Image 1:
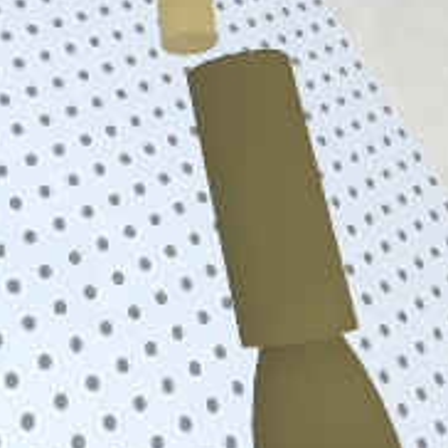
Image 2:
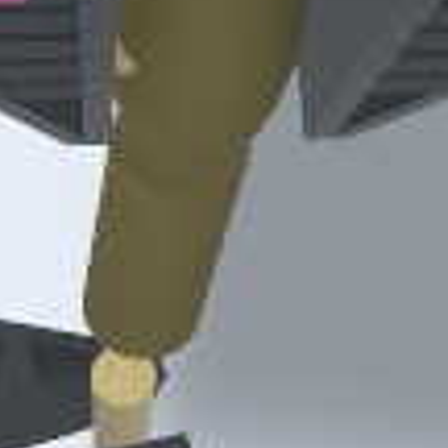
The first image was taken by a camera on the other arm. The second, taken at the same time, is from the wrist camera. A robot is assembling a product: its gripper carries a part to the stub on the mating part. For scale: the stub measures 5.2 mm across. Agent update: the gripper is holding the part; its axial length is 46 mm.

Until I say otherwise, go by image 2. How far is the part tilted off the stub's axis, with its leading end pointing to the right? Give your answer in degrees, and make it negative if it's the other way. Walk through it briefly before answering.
Leading end at x=140, y=308
30 mm back along its center line: x=195, y=80
If it were straight, that would be at x=151, y=140
The difference has a component of 41.1 px to the right
At about 15.45 px/mm, that's 41.1 / 15.45 = 2.7 mm
Its back end leans asin(2.7 / 30) = 5° that way, so its leading end points to the left
Final answer: -5

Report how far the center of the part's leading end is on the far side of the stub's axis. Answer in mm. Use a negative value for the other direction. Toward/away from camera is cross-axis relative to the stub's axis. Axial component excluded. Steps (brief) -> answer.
Image 2: leading end at x=140, y=308, stub at x=123, y=374
Image 1: leading end at x=236, y=64, stub at x=189, y=43
Let g be the gap along the axis, d the offset away from image 2's camera, and s the offset to the right in image 2
s ≈ 1.1 mm
In image 2 it looks 5.4 mm out along the axis: 0.31 g + 0.95 d - 0.02 s = 5.4
In image 1 it looks 2.3 mm out along the axis: 0.92 g + 0.19 d + 0.36 s = 2.3
Solving: g = 1.0 mm, d = 5.4 mm
Final answer: 5.4

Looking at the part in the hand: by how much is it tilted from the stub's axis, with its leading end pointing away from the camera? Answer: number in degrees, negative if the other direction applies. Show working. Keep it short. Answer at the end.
If it were straight, the part would be seen about 21° from end-on
It's seen about 31° from end-on
Its back end leans 31 - 21 = 10° further from the camera, so its leading end points nearer to the camera
Final answer: -10
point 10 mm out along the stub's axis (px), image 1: x=200, y=151
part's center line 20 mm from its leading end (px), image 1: x=289, y=292
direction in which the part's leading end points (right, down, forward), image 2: [-0.12, 0.62, 0.78]
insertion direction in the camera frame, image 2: [-0.03, 0.49, 0.87]
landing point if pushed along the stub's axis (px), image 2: x=140, y=312
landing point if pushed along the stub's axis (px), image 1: x=235, y=54
